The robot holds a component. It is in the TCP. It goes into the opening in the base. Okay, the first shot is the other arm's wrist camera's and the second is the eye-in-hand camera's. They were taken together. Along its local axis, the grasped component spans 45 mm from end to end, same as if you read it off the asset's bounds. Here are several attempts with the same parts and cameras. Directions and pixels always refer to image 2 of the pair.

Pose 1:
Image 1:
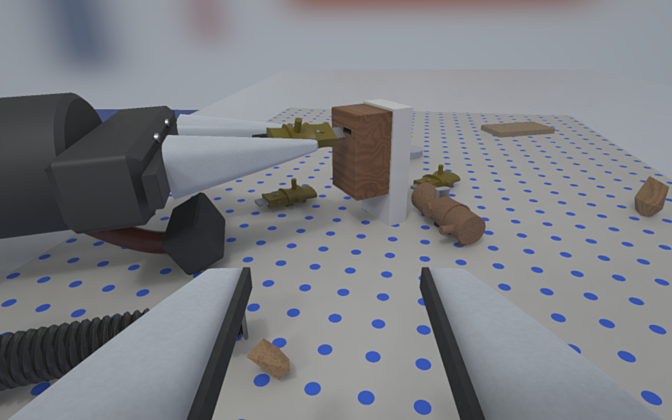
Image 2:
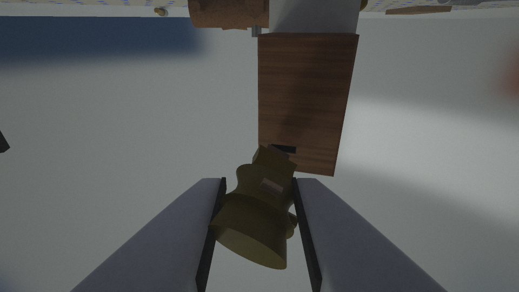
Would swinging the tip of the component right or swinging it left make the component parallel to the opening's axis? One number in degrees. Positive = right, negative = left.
+2
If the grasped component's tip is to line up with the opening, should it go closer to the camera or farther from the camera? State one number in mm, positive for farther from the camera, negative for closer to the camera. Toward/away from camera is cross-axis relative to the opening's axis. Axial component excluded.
+0.3
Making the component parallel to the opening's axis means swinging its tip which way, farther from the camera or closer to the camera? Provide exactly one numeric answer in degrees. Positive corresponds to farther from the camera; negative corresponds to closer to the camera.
+1
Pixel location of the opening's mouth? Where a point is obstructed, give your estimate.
(283, 148)
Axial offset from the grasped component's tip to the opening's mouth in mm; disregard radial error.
4.2 mm

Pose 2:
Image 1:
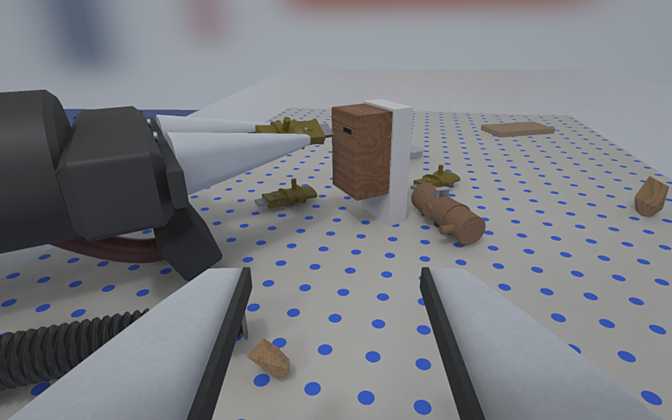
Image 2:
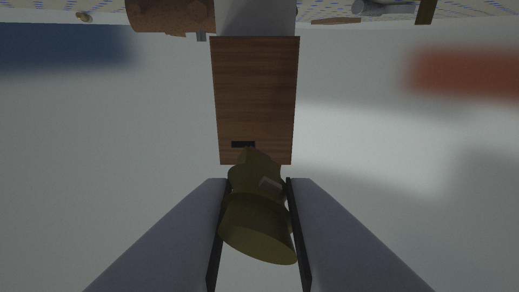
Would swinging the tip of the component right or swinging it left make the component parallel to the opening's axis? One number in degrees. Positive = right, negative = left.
0
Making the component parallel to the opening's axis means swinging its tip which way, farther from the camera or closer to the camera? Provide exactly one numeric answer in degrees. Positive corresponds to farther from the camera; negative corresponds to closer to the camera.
+1
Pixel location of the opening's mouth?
(243, 144)
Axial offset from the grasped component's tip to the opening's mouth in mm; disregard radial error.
8.2 mm

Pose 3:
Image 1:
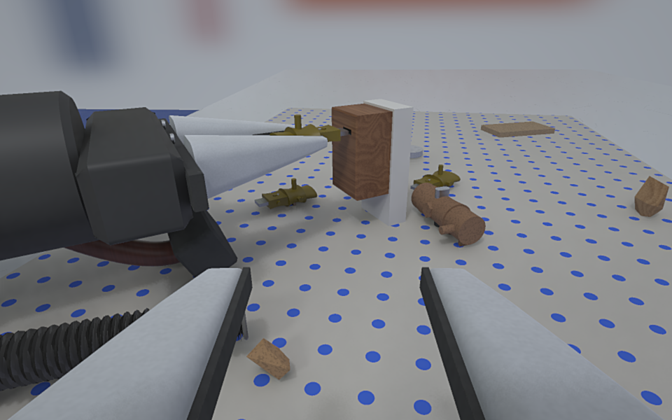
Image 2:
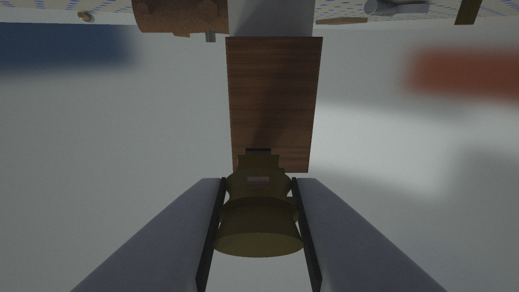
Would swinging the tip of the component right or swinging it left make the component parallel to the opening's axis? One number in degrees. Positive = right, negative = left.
0
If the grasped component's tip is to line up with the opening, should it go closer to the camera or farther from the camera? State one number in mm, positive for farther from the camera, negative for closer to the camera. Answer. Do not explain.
0.0
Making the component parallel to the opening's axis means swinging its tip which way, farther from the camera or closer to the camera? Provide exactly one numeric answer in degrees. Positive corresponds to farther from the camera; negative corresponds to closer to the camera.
0
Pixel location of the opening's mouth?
(258, 151)
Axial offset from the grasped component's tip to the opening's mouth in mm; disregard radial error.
1.7 mm

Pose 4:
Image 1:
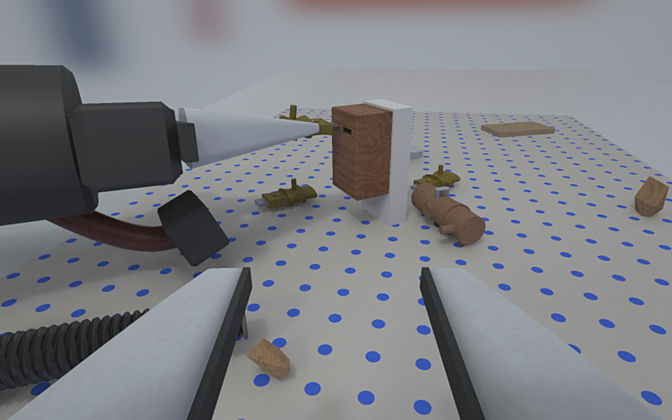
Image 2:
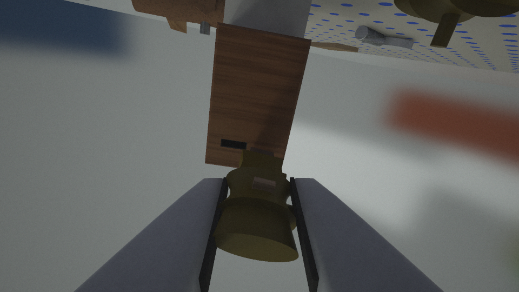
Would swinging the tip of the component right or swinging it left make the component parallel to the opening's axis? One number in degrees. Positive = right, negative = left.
-3
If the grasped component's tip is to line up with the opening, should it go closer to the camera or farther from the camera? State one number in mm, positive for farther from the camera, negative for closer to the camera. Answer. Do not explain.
-1.5
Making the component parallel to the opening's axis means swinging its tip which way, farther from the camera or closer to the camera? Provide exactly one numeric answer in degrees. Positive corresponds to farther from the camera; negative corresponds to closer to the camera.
+6
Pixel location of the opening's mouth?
(233, 144)
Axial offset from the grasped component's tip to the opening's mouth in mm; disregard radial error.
1.6 mm

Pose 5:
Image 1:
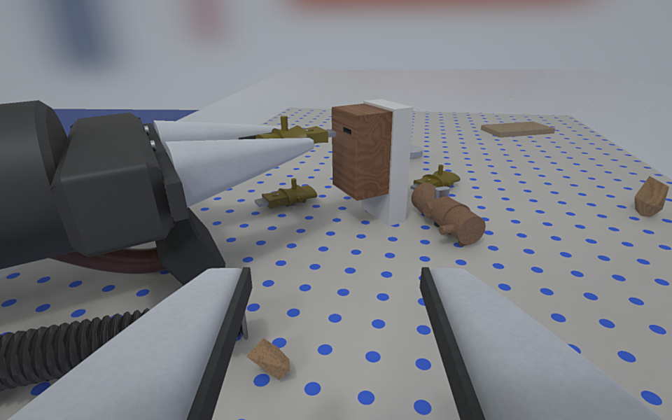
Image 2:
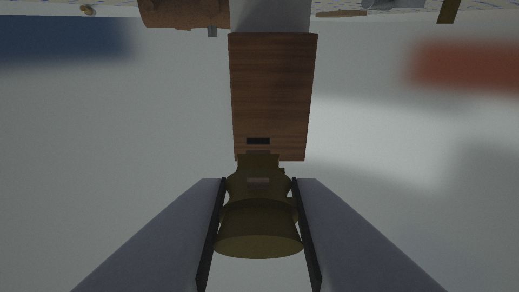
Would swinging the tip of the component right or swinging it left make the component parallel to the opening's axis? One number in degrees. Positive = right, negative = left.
0
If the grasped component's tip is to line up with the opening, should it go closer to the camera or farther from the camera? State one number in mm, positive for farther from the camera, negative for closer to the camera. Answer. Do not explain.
-0.2
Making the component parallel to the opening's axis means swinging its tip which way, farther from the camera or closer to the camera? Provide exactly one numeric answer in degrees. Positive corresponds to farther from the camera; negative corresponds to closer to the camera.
0
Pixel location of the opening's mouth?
(258, 141)
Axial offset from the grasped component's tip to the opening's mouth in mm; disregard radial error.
10.0 mm

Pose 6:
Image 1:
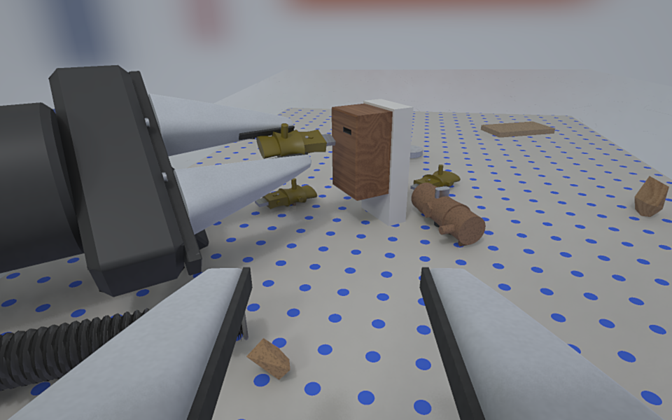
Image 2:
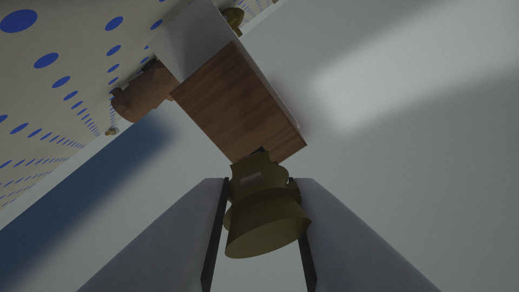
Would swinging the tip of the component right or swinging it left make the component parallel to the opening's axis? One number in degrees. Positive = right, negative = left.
+5
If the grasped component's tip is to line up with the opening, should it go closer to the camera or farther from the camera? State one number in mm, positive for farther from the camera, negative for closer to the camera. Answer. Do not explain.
+3.8
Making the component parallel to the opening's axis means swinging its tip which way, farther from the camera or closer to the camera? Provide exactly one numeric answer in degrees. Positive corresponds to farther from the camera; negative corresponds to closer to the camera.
-3
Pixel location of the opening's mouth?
(254, 155)
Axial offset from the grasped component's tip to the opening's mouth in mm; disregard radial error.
9.7 mm
